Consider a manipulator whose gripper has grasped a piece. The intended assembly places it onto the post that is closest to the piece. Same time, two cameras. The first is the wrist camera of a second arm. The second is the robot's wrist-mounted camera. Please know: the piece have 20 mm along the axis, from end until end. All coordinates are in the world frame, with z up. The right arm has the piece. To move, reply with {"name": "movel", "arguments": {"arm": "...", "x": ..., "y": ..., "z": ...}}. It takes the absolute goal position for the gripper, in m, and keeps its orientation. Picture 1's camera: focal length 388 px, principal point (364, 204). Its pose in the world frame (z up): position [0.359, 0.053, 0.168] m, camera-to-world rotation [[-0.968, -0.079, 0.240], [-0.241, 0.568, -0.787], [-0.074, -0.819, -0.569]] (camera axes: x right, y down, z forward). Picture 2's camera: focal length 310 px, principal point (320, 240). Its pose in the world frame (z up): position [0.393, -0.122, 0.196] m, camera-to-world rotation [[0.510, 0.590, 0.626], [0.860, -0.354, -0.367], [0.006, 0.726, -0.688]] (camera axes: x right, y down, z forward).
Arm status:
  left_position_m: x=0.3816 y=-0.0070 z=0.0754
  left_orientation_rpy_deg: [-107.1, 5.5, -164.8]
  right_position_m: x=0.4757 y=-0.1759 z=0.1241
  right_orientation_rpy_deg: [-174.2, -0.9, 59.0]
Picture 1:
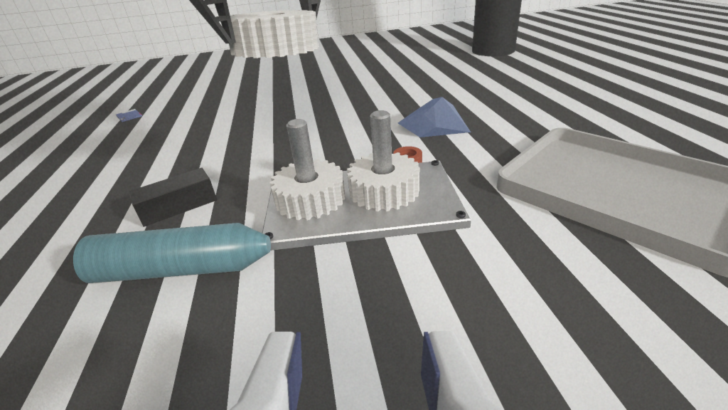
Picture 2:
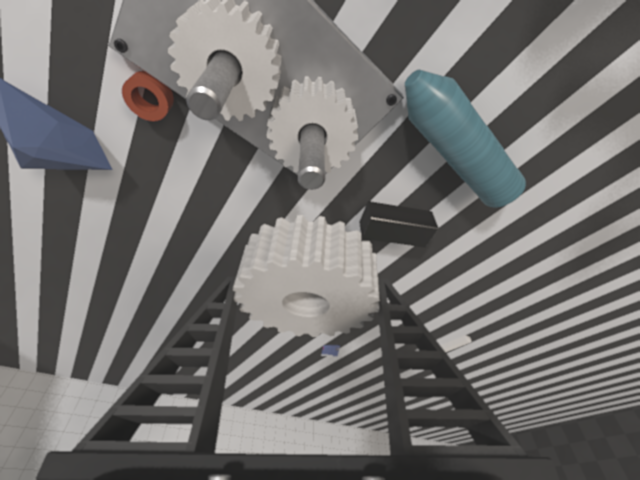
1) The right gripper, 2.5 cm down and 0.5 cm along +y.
{"name": "movel", "arguments": {"arm": "right", "x": 0.4757, "y": -0.1709, "z": 0.0991}}

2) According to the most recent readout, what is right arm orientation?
[-174.2, -0.9, 59.0]
